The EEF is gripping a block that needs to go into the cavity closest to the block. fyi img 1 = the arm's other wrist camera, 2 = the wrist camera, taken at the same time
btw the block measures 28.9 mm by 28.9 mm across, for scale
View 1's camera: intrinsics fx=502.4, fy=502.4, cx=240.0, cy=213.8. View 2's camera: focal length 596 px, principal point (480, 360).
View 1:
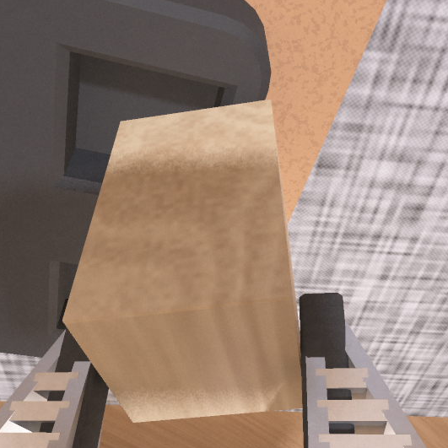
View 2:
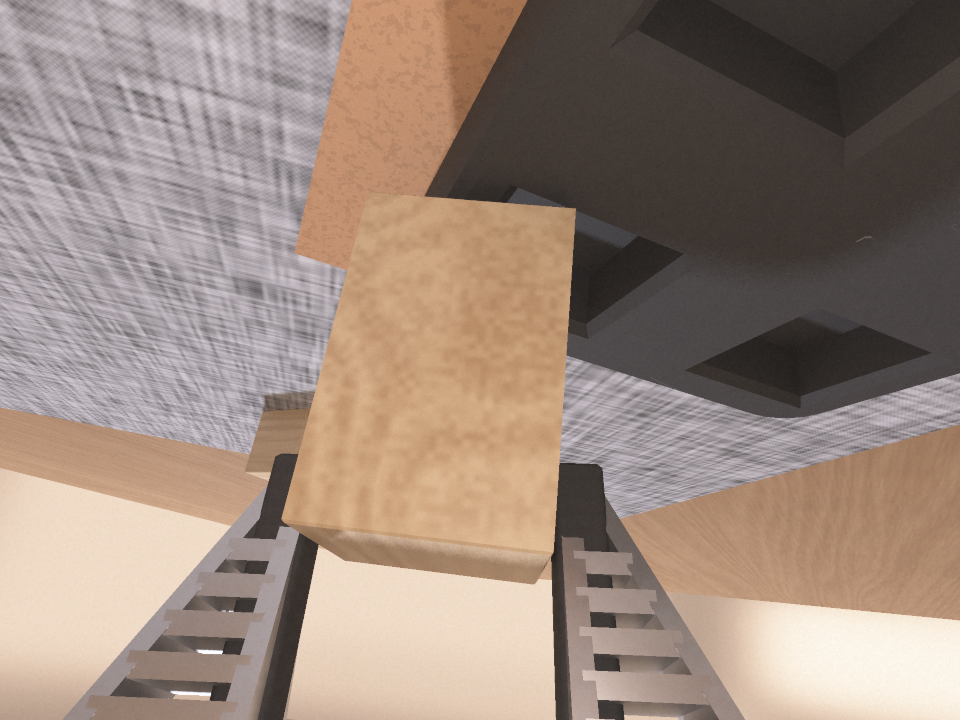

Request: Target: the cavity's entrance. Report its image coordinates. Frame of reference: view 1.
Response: (138, 139)

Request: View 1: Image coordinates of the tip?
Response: (209, 169)

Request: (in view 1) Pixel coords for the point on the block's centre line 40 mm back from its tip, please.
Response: (201, 334)

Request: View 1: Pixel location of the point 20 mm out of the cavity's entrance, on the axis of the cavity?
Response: (123, 202)

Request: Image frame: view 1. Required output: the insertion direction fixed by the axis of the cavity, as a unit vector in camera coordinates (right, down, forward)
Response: [-0.02, -0.66, 0.75]

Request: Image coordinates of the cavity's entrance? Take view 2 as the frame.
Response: (556, 276)

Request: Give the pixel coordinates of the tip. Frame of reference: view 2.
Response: (474, 260)

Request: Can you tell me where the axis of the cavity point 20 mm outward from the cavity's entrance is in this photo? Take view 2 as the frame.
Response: (546, 383)

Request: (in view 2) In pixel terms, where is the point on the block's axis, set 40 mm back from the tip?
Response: (435, 511)

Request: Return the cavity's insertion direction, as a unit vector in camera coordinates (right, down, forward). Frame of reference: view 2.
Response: [0.14, -0.90, 0.40]

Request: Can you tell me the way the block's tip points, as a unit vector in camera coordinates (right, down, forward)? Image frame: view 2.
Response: [0.12, -0.89, 0.44]

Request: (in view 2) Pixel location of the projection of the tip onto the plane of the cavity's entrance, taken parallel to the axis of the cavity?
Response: (477, 243)

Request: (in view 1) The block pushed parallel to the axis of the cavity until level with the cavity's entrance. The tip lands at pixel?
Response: (210, 159)

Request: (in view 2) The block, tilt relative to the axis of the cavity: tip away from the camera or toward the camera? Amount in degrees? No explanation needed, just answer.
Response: Away, 2°

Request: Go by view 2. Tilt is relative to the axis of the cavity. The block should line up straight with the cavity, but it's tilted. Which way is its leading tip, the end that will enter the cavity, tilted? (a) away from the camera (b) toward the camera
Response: a

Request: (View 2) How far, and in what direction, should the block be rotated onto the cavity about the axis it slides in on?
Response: 24 degrees clockwise

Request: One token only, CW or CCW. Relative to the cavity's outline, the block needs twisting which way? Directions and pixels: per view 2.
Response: CW

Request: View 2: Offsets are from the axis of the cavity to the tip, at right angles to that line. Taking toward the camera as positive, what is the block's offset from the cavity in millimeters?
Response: 6.9 mm

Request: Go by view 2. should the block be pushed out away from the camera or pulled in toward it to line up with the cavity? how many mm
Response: pushed out away from the camera, 6.9 mm

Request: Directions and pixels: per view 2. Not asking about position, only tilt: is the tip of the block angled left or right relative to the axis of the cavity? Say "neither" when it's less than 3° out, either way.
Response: neither

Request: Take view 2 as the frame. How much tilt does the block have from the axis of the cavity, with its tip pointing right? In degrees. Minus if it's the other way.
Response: -1

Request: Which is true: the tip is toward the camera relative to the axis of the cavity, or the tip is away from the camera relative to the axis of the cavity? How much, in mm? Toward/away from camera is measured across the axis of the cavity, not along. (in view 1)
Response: Away, 2.3 mm
